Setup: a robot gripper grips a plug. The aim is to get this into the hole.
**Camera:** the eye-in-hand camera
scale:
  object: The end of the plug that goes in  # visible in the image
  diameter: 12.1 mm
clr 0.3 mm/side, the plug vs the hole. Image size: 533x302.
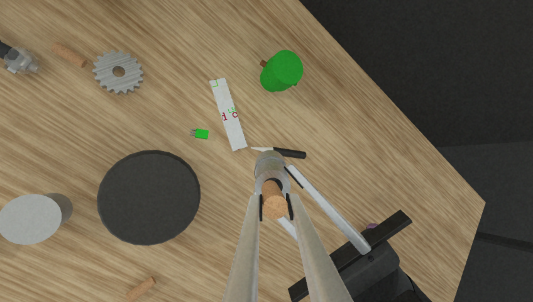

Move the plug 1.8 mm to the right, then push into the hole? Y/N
No. Tilt the plug's back end 4° to the left, pivoting on its leading end. Then make that move, and push it straight in.
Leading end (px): (269, 188)
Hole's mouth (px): (272, 187)
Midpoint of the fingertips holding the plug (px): (274, 196)
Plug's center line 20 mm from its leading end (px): (273, 199)
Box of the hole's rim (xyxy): [262, 177, 282, 196]
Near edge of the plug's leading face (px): (269, 180)
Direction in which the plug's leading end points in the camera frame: [-0.08, -0.17, 0.98]
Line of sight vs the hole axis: 20°
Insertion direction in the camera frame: [-0.01, -0.20, 0.98]
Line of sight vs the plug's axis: 19°
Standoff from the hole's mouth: 0.5 mm
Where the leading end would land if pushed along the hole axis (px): (269, 188)
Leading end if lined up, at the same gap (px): (272, 187)
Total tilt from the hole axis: 4°
